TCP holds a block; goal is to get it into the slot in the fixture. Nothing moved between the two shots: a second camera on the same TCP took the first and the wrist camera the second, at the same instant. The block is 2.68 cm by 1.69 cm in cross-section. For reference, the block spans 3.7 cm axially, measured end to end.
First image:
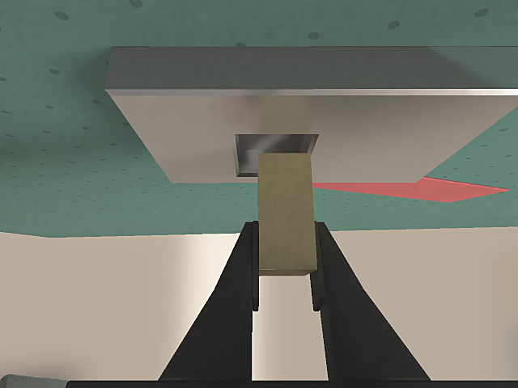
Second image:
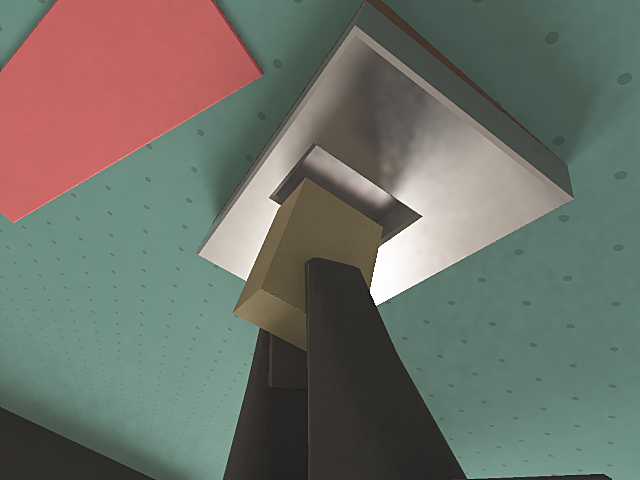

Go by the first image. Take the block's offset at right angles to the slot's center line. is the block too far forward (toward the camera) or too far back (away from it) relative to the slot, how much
too far back, 1.7 mm
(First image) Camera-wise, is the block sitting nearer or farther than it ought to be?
farther
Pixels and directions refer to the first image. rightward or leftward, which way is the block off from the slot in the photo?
rightward
